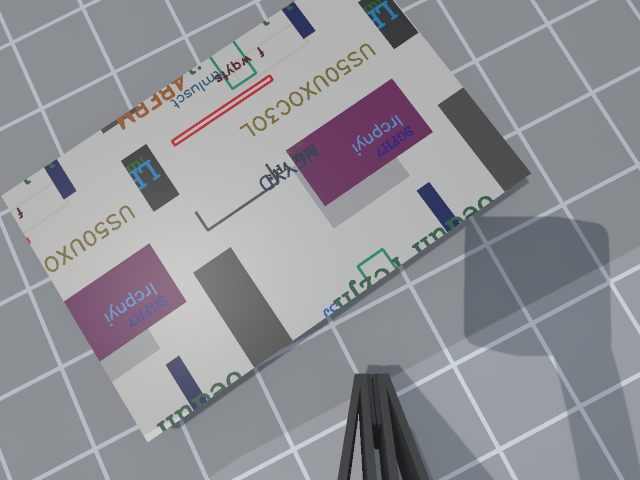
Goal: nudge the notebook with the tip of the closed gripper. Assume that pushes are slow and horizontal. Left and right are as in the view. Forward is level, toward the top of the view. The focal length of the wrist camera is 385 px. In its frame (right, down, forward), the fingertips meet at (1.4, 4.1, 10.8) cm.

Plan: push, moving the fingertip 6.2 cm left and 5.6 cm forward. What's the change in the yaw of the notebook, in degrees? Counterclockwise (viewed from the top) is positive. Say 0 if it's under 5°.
-38

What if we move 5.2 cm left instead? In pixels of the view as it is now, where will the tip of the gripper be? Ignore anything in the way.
(187, 385)

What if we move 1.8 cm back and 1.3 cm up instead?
(376, 477)

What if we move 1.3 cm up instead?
(375, 401)

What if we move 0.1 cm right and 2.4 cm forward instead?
(374, 301)

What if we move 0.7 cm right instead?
(394, 387)

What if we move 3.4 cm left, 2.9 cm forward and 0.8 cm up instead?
(244, 283)
